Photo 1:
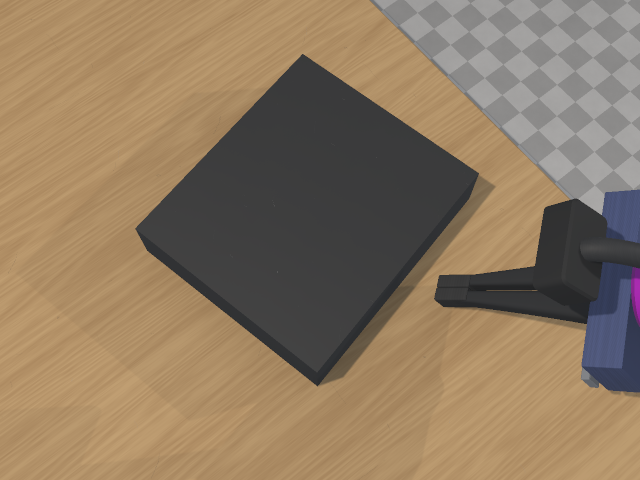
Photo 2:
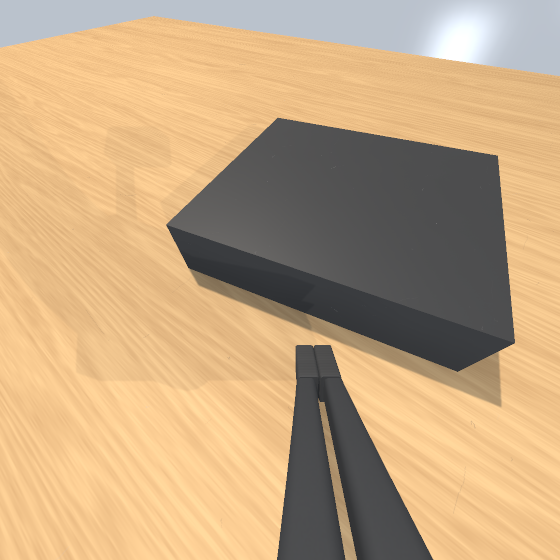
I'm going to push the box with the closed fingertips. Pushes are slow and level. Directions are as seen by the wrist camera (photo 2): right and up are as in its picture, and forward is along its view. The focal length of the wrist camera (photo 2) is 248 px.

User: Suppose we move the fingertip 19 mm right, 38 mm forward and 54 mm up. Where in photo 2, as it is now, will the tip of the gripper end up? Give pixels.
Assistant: (332, 266)

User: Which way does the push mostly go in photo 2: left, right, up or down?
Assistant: up

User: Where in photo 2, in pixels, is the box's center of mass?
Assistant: (344, 211)

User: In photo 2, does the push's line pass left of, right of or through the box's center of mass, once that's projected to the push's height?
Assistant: Through it

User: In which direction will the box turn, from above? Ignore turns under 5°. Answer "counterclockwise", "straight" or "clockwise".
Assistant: straight
